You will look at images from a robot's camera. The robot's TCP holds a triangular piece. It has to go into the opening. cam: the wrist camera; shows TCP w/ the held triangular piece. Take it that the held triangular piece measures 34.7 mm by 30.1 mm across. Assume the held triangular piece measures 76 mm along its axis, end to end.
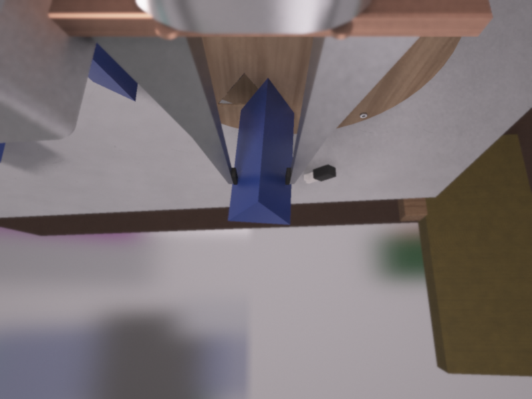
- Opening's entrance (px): (245, 96)
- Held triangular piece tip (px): (267, 101)
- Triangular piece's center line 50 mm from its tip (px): (262, 172)
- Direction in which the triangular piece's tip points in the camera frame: [0.07, -0.92, 0.40]
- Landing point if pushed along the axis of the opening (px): (267, 97)
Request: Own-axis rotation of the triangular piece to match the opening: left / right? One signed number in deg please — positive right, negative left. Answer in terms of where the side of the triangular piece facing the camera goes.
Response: 2
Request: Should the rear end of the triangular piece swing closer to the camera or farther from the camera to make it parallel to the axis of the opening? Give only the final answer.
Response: Farther
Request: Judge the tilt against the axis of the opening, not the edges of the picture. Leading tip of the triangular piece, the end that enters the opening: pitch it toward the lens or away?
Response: Toward the lens
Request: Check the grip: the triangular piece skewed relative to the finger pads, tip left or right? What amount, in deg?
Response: Right, 4°
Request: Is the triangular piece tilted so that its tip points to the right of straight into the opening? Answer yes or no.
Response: yes
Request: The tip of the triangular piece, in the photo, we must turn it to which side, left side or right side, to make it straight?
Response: left
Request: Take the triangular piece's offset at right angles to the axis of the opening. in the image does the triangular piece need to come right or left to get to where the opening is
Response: left
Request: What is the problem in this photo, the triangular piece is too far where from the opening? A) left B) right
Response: B
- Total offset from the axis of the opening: 13.8 mm
